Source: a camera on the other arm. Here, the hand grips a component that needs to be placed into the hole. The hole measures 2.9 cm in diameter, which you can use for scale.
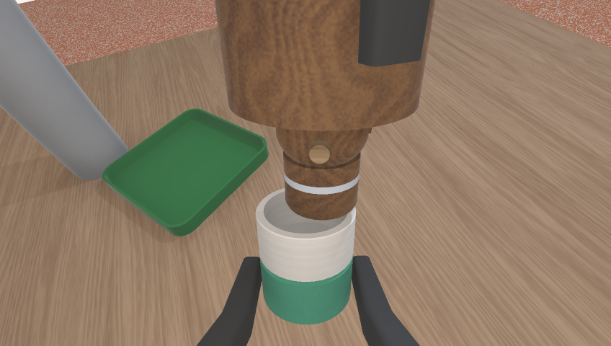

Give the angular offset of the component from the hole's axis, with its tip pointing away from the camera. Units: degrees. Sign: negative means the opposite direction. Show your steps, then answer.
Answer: If it were straight, the component would be seen about 59° from end-on
It's seen about 57° from end-on
Its rear end leans 59 - 57 = 2° closer to the camera, so its tip points farther from the camera
Final answer: 2
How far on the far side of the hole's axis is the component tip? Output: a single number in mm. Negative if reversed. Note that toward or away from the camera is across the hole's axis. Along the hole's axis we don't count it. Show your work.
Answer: Tip at (321, 199), hole at (305, 208)
Gap along the axis ≈ 0.6 mm
Pushed straight in, it lands at (321, 201)
Its miss has a component of 6.9 px farther from the camera
Scale that way ≈ 1.49 px/mm
Offset = 6.9 / 1.49 = 4.6 mm
Final answer: 4.6
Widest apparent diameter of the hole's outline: 84 px
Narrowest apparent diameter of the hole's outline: 45 px
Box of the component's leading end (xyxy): [287, 182, 355, 220]
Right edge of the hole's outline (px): (347, 208)
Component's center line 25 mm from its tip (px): (321, 133)
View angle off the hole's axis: 58°
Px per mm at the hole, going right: 2.9
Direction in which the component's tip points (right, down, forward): [0.01, 0.88, 0.47]
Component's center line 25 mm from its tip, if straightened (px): (321, 132)
